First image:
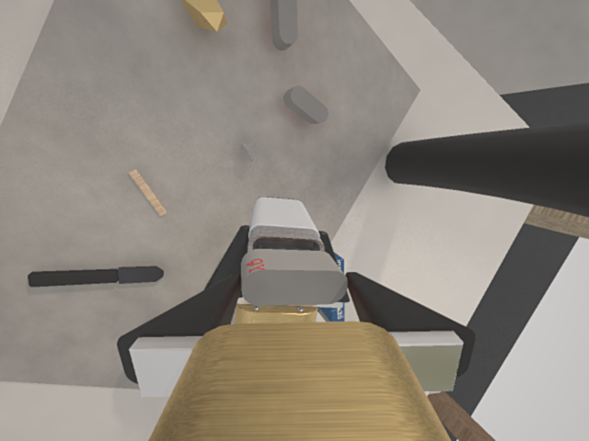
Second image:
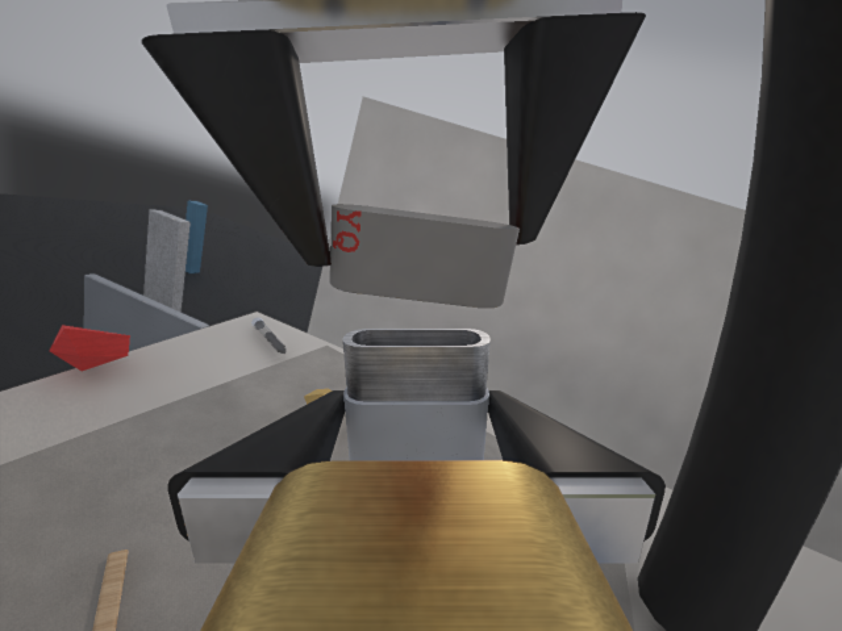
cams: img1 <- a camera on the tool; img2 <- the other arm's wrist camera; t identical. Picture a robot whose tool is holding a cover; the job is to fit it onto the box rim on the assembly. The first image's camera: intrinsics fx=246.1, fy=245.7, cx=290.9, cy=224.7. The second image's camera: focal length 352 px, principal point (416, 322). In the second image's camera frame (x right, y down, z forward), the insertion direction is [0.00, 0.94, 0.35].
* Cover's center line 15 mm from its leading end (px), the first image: (293, 279)
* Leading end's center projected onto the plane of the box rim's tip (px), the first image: (286, 253)
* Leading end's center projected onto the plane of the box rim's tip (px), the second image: (416, 340)
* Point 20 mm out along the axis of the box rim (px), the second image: (416, 280)
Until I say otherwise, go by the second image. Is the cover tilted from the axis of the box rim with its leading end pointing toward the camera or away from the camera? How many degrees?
Away, 1°
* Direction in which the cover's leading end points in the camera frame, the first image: [-0.20, -0.35, 0.92]
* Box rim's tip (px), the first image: (286, 249)
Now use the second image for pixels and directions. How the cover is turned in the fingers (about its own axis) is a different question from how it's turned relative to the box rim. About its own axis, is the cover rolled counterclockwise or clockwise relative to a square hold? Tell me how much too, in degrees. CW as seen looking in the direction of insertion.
Clockwise, 9°
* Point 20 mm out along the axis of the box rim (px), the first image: (289, 263)
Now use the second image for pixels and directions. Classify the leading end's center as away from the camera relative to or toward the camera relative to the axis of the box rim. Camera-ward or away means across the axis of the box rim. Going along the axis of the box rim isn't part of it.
Toward
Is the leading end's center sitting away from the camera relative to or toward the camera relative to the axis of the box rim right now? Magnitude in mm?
Toward, 2.8 mm
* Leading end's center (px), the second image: (416, 290)
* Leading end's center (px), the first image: (288, 265)
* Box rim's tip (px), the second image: (416, 337)
